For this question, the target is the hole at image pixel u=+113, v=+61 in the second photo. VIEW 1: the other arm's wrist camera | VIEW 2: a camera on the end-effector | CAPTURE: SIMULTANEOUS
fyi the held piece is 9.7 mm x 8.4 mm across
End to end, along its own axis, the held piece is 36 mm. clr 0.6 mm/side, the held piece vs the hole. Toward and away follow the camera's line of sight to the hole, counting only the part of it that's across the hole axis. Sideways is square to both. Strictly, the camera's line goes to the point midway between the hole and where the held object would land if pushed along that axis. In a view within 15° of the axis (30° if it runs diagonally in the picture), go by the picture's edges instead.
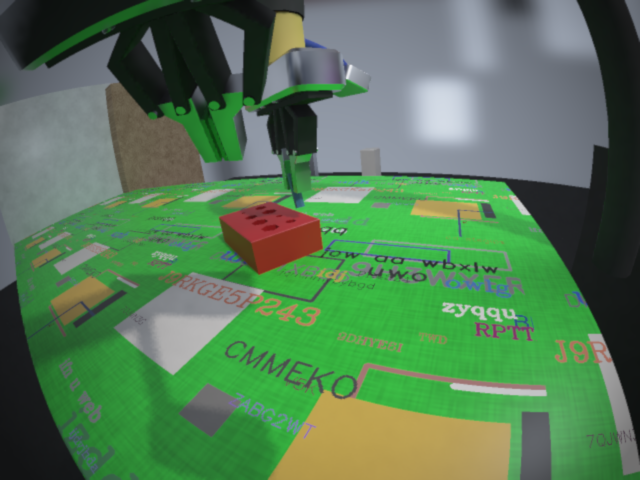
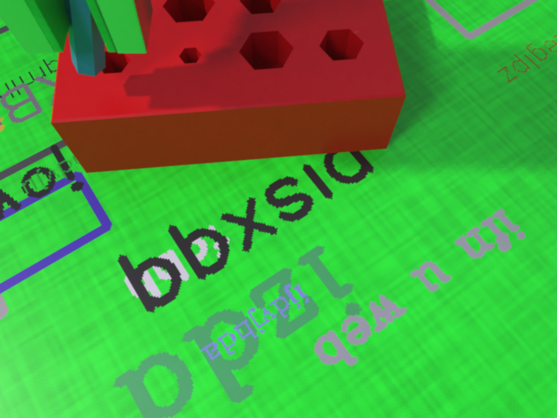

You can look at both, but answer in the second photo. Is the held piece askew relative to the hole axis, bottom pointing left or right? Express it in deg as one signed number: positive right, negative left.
-14

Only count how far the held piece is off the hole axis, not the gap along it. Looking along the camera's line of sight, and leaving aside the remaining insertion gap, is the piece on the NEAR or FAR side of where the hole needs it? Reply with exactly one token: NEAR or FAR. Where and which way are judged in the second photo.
NEAR

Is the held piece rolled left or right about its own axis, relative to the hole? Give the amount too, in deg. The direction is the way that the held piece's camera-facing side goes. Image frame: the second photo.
Left, 5°

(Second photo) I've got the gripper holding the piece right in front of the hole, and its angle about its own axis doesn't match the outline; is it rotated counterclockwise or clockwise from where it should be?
It's rotated 5° clockwise from where it should be.

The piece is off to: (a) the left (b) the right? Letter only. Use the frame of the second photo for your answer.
a

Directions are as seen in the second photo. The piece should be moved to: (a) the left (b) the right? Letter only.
b
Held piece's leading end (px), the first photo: (300, 207)
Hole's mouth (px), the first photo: (290, 221)
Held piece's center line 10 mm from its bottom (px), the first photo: (297, 197)
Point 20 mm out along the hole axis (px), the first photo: (287, 202)
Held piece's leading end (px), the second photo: (88, 64)
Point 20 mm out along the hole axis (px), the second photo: (93, 15)
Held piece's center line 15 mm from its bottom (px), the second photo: (85, 29)
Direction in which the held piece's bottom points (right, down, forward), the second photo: [-0.27, 0.41, 0.87]
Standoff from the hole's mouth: 12 mm
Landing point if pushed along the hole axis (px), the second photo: (101, 89)
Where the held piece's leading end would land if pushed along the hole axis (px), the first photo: (301, 218)

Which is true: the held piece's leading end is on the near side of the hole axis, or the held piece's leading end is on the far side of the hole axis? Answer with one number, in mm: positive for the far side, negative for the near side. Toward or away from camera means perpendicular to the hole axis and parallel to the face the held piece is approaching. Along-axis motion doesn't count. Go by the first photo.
2

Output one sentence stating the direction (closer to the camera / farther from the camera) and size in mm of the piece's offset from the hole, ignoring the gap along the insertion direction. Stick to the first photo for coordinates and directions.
The piece is 2 mm farther from the camera.

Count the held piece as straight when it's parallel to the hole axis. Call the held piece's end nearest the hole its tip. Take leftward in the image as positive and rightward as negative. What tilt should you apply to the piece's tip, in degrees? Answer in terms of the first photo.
7°

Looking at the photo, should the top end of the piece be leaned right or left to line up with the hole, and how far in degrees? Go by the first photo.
Right, 7°
